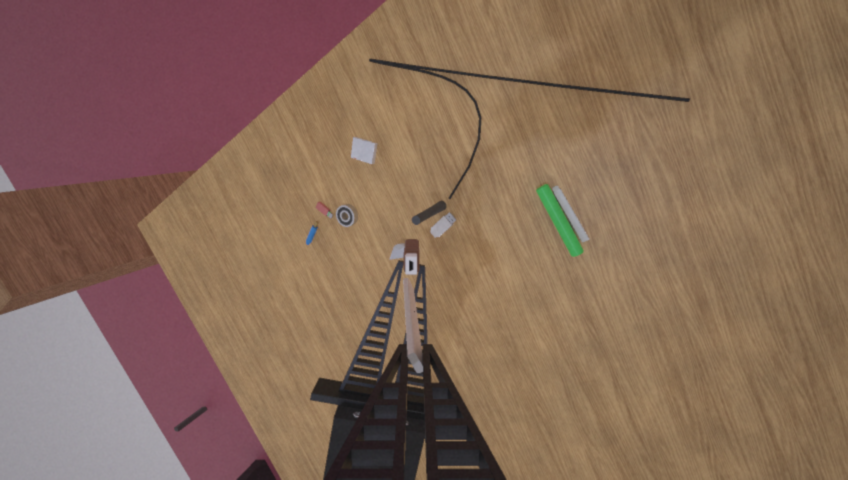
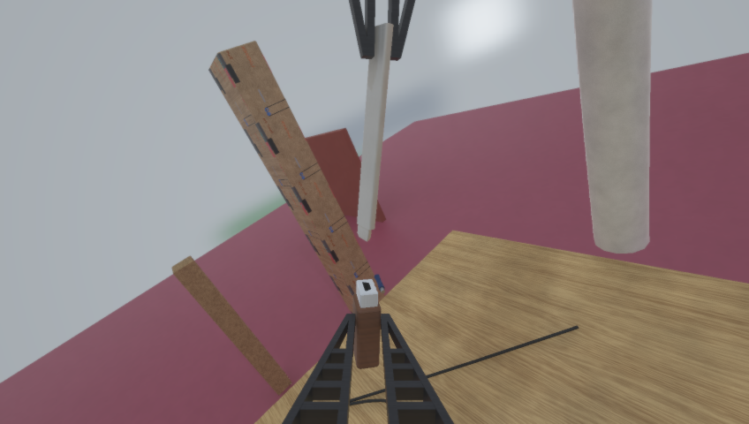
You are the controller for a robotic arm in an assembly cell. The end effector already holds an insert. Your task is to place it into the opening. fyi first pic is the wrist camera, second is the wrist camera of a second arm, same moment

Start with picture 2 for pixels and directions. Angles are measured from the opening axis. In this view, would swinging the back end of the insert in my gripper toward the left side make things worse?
No

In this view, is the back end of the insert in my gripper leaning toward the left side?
No

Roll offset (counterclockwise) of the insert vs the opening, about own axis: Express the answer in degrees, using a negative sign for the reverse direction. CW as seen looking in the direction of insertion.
26

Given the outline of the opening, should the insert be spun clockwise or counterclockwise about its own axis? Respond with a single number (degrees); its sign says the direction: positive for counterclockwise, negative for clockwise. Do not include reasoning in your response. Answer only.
-26

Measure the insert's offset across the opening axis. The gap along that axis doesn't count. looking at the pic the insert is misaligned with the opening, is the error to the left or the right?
to the left

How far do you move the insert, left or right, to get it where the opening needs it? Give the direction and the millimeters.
1.3 mm right

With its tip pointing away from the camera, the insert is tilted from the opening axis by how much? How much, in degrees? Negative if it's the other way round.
0

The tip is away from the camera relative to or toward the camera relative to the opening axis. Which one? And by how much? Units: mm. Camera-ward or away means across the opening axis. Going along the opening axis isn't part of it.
toward, 1.7 mm

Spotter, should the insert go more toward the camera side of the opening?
No
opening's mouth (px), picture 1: (411,265)
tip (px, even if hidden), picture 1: (408,281)
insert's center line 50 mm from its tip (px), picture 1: (412,326)
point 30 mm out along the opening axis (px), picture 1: (410,284)
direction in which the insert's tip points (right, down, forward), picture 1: [-0.06, -0.29, 0.95]
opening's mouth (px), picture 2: (366,286)
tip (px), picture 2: (364,238)
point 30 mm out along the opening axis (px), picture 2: (368,220)
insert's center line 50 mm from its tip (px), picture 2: (375,107)
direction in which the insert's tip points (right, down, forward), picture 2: [-0.08, 0.95, 0.30]
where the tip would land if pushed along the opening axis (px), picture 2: (363,288)
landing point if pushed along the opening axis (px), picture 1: (408,267)
